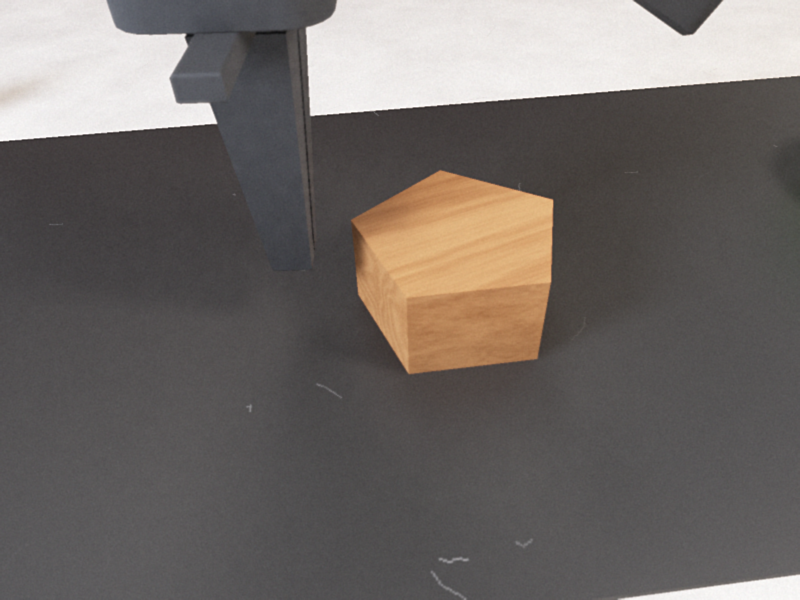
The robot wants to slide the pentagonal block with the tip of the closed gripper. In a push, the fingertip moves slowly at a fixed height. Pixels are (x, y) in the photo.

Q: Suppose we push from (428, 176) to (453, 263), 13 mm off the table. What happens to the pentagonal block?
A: It slides along with almost no turn.
